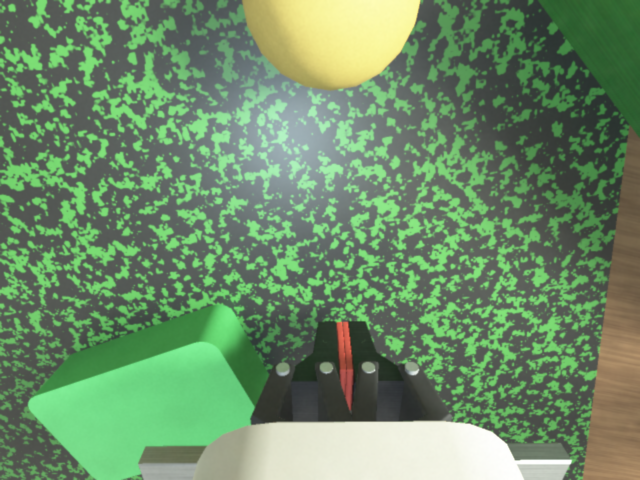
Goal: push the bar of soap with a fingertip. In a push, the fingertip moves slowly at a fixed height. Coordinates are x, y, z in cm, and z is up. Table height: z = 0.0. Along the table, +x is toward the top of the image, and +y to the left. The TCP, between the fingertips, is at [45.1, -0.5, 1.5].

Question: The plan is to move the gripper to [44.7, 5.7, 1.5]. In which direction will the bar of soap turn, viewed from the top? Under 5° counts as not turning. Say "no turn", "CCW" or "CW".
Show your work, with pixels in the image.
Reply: The push goes from [341, 340] to [198, 348].
In the image, it goes mostly left.
The center of mass is at [162, 395].
The push's line passes above the center of mass.
Pushing left, above the center of mass, turns it counterclockwise.
Answer: CCW

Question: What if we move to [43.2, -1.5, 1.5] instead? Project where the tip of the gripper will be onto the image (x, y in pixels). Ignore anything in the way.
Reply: [361, 374]

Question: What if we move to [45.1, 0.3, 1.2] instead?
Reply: [322, 337]
